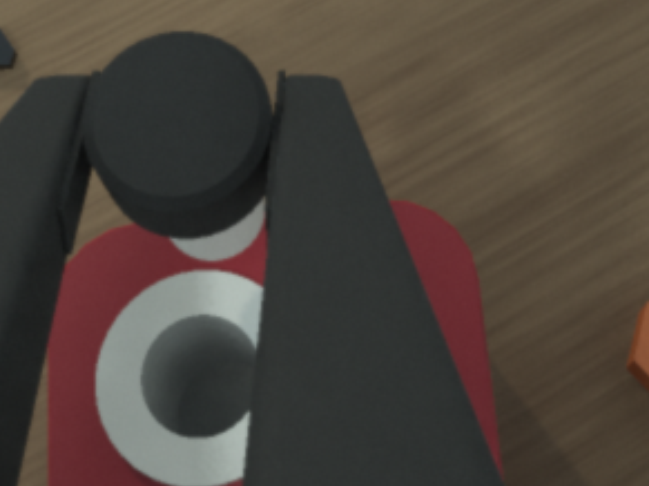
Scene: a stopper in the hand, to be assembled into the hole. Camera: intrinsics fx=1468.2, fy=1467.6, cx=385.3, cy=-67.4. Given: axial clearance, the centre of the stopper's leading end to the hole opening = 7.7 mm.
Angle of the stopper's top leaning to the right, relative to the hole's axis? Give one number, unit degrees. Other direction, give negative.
0
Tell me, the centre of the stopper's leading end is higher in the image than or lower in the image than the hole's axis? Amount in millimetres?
Higher, 15 mm
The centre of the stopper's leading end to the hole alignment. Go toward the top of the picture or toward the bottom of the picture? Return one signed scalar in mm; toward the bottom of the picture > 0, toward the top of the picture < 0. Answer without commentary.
15
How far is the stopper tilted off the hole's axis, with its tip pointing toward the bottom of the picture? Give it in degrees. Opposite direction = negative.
0
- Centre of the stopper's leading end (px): (214,209)
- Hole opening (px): (200,375)
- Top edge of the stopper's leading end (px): (216,160)
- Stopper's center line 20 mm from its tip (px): (190,151)
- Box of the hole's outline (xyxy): [141, 314, 260, 438]
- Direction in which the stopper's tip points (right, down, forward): [0.00, 0.43, 0.90]
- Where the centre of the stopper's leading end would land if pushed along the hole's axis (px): (221,228)
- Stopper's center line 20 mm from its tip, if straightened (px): (190,151)
